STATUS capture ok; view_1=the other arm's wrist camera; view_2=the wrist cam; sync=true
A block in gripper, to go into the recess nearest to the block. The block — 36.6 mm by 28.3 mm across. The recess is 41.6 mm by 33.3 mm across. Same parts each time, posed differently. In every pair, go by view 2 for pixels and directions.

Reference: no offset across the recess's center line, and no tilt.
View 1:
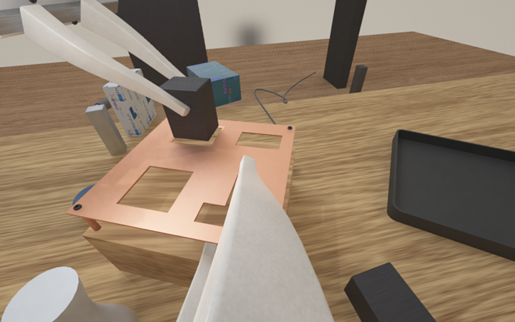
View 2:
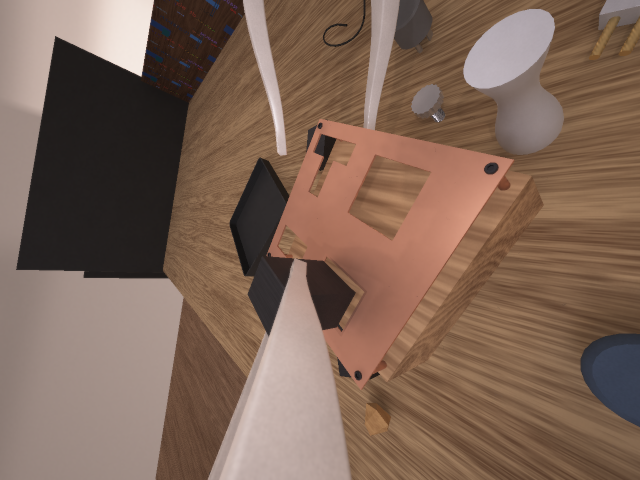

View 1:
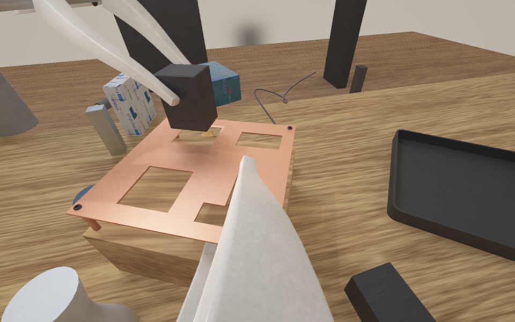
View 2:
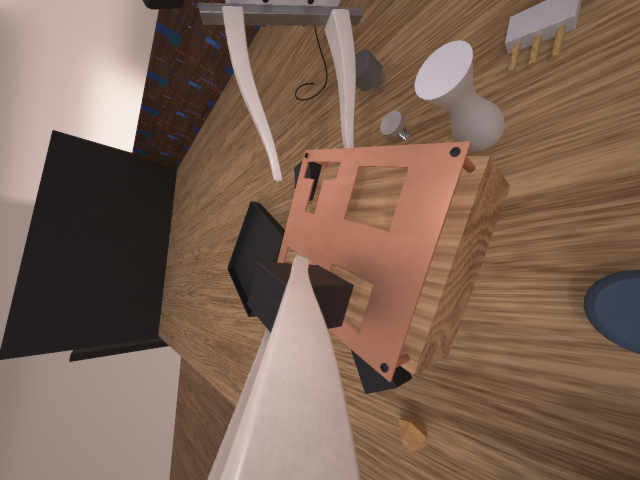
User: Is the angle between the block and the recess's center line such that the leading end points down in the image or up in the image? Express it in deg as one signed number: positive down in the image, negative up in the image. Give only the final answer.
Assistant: 0.1
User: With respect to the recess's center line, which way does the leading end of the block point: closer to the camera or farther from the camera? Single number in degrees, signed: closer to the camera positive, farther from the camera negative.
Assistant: 0.0
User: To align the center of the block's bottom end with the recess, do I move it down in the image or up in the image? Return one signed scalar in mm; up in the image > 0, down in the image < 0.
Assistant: -1.3
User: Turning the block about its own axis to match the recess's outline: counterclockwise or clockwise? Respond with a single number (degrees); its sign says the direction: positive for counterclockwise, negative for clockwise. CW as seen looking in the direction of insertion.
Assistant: 0.0
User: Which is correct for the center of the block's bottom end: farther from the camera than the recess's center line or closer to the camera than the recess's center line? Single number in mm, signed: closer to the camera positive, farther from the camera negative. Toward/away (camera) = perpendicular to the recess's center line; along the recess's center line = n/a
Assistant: -0.6
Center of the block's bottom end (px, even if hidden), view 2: (329, 293)
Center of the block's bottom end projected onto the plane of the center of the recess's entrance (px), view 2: (343, 292)
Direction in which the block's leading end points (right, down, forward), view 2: [0.74, 0.12, 0.66]

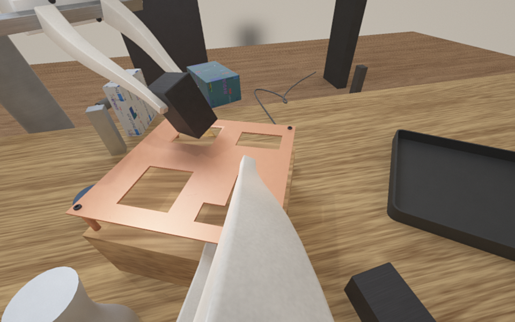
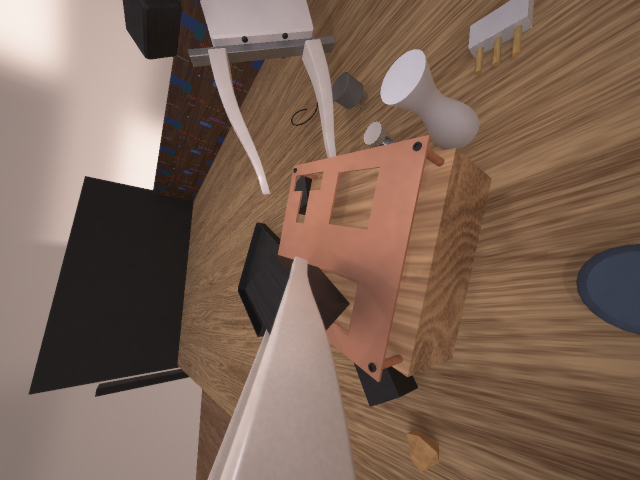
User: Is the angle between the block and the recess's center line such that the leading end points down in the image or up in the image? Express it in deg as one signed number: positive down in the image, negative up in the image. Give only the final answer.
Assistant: 4.6
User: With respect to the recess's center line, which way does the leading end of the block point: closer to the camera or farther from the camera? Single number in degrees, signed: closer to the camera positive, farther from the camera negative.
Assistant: -19.1
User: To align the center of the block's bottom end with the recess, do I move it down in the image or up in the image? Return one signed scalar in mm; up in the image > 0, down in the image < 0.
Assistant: 0.9
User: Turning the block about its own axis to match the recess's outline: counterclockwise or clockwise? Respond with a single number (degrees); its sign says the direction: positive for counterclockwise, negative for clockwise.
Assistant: 25.4
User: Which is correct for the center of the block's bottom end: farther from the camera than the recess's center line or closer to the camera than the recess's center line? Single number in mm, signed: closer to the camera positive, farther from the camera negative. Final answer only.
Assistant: -1.7
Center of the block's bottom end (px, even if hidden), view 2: (321, 298)
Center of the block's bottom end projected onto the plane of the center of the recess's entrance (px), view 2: (330, 298)
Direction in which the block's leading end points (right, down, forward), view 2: [0.55, 0.26, 0.79]

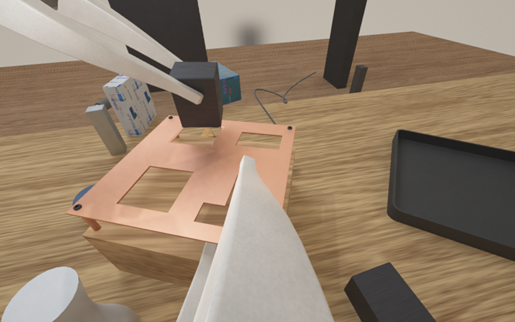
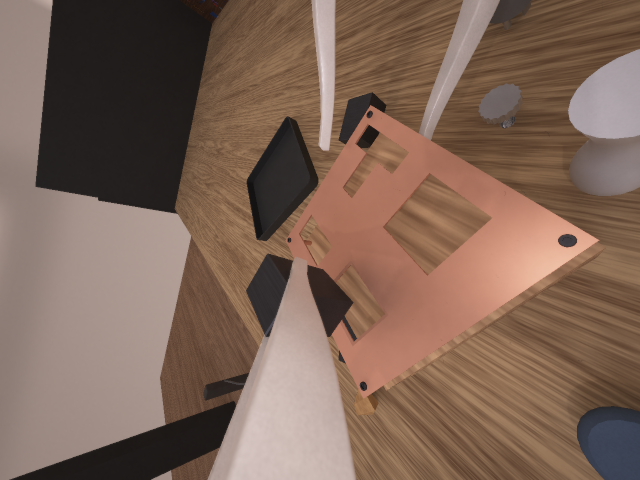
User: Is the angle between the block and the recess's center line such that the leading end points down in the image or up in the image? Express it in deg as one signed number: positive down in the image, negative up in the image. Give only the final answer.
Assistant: 8.8
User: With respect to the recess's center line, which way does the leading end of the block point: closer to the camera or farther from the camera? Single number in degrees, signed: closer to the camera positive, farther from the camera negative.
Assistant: -4.2
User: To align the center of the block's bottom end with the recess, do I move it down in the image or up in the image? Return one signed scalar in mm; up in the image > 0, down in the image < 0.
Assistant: -2.0
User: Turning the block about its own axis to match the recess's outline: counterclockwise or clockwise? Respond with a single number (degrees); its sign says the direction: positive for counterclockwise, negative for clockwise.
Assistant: -14.4
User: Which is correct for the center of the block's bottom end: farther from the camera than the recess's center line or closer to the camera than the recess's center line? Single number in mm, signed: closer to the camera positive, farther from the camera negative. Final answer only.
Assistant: -9.5
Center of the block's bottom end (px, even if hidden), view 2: (327, 301)
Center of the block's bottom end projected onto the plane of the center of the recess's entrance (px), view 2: (341, 299)
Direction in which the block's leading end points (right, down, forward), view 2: [0.69, 0.28, 0.66]
